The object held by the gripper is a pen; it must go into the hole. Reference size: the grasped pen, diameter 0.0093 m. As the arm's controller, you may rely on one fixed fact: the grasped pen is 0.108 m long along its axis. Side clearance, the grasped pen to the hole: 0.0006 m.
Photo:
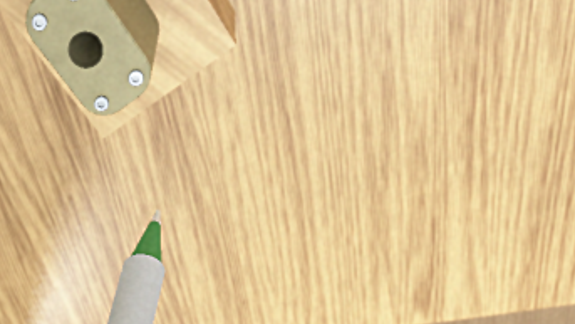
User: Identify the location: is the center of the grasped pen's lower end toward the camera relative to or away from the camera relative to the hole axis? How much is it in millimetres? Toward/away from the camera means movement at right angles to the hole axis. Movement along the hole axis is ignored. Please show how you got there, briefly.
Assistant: Leading end at [158, 211], hole at [85, 50]
Gap along the axis ≈ 65.6 mm
Pushed straight in, it lands at [173, 93]
Its miss has a component of 22.2 px away from the camera
Scale that way ≈ 3.49 px/mm
Offset = 22.2 / 3.49 = 6.4 mm
So: Away, 6.4 mm
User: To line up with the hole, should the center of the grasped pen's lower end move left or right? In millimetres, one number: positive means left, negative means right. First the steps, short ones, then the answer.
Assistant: Leading end at [158, 211], hole at [85, 50]
Gap along the axis ≈ 65.6 mm
Pushed straight in, it lands at [173, 93]
Its miss has a component of 95.6 px right
Scale that way ≈ 3.4 px/mm
Offset = 95.6 / 3.4 = 28.1 mm
So: +28.1
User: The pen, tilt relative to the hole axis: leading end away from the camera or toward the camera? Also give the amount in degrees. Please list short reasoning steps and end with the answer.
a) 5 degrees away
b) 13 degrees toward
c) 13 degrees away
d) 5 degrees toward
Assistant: Leading end at [158, 211]
30 mm back along its center line: [133, 311]
If it were straight, that would be at [147, 290]
The difference has a component of 26.8 px away from the camera
At about 3.85 px/mm, that's 26.8 / 3.85 = 7.0 mm
Its rear end leans asin(7.0 / 30) = 13° that way, so its leading end points toward the camera
So: b
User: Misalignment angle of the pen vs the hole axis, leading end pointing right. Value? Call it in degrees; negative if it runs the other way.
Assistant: +3
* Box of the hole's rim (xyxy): [68, 31, 103, 68]
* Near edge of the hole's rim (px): [89, 31]
